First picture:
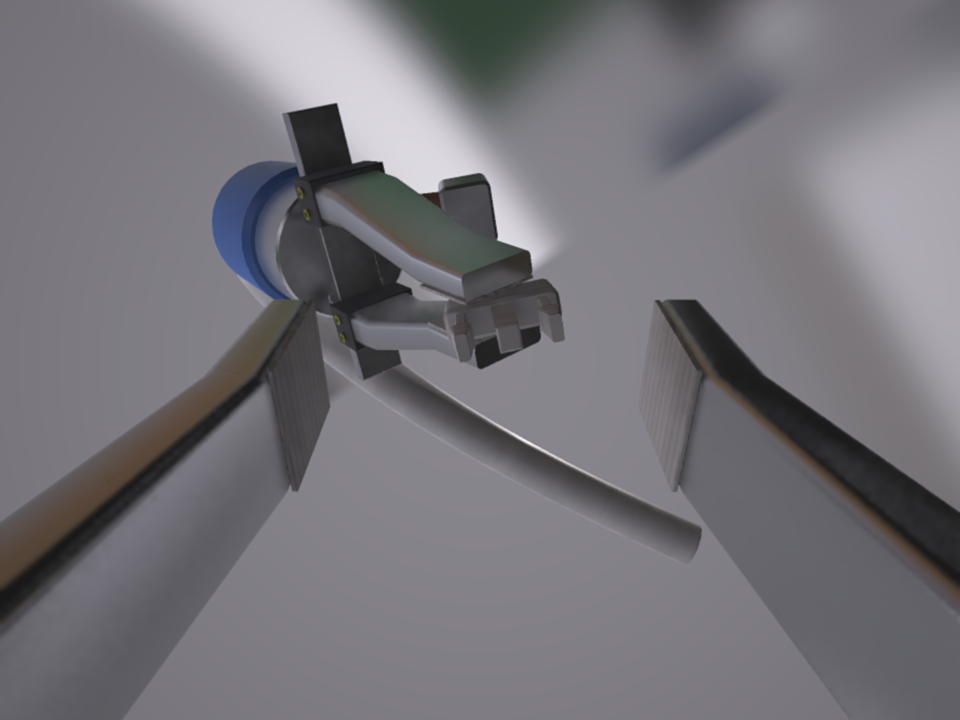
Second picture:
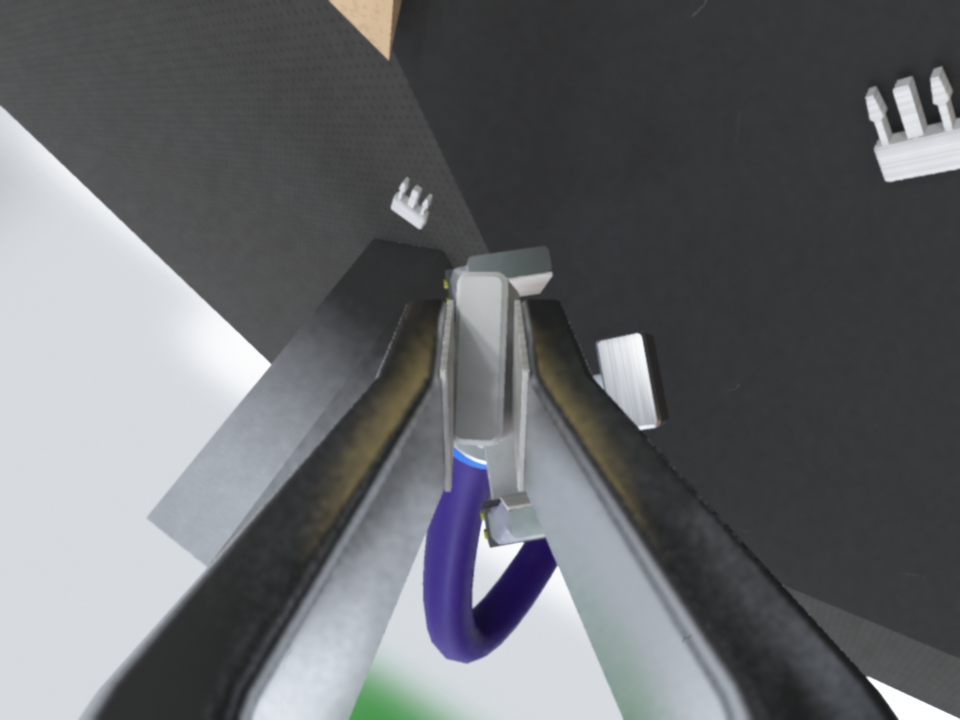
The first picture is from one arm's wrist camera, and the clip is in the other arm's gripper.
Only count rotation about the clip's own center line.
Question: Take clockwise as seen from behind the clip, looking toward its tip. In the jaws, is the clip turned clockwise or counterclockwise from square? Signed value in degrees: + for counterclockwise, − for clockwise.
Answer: -2.4
